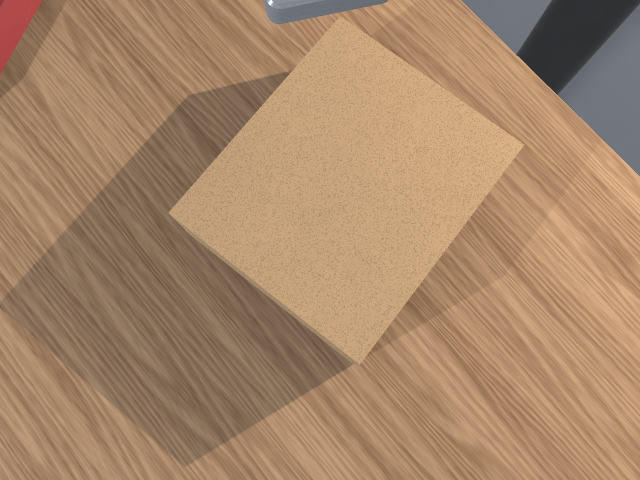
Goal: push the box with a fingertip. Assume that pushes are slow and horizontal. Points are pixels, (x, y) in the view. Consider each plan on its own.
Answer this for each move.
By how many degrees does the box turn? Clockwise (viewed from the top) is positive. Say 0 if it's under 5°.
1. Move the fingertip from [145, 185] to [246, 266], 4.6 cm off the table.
-22
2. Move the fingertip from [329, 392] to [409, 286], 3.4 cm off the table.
-24
